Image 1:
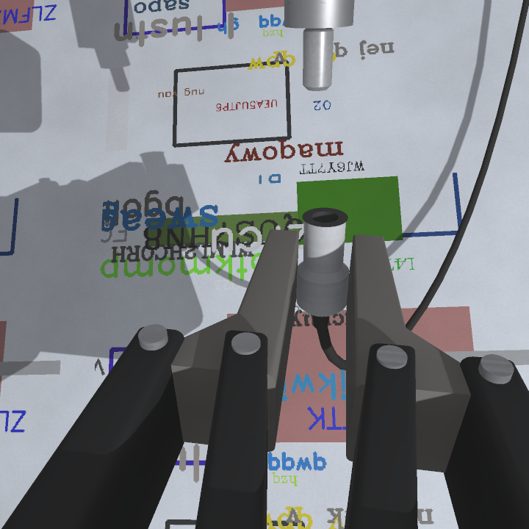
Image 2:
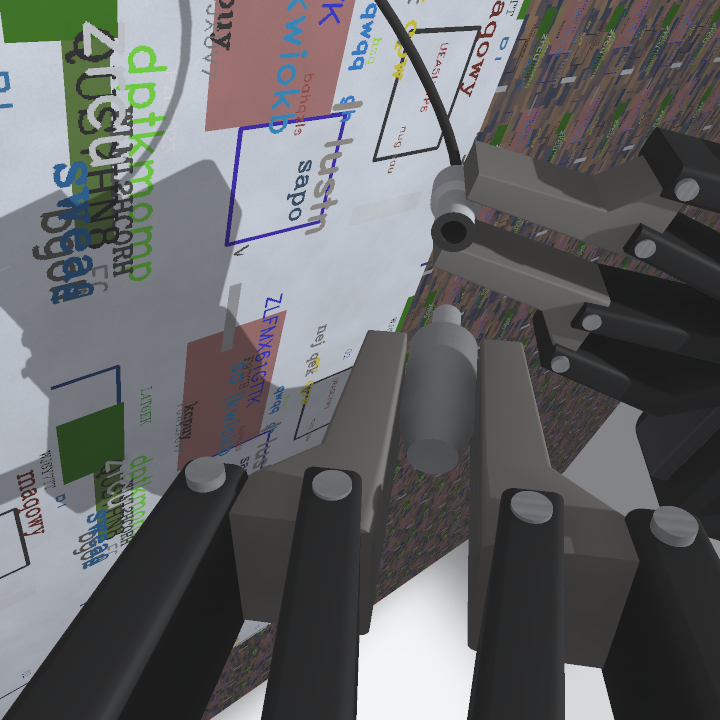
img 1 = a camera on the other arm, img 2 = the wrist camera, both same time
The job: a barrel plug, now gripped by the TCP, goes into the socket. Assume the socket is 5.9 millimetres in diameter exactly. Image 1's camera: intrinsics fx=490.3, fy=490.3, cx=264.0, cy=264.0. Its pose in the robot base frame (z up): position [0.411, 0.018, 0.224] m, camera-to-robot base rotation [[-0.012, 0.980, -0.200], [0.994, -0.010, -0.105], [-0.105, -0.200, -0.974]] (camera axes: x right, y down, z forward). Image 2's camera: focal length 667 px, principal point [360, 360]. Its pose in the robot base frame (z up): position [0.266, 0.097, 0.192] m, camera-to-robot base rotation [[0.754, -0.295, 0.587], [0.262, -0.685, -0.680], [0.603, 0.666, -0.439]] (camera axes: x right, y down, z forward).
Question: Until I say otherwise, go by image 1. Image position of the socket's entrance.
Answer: [325, 217]
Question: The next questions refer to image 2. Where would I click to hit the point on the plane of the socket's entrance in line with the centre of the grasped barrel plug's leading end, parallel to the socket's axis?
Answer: [453, 243]
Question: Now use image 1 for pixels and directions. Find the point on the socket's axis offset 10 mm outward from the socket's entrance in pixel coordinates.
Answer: [326, 173]
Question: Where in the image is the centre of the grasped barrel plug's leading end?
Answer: [317, 89]
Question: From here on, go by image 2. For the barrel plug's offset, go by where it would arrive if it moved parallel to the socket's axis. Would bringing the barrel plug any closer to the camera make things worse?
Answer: No
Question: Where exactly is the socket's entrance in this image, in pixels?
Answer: [453, 232]
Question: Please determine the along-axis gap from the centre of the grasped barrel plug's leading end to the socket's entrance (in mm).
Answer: 27.3
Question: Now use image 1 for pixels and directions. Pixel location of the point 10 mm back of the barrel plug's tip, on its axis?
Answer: [318, 31]
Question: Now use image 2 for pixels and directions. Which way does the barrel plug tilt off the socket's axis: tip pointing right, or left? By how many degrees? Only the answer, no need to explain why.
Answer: 1° right
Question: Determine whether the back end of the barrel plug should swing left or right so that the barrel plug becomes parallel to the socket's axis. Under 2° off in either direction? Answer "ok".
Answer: ok
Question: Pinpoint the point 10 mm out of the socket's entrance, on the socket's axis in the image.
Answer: [451, 255]
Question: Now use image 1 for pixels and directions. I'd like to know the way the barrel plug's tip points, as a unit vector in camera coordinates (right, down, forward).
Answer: [0.03, 0.87, 0.50]
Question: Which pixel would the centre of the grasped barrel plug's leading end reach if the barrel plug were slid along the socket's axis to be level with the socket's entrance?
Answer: [313, 218]
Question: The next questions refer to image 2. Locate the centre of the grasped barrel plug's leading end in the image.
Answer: [447, 313]
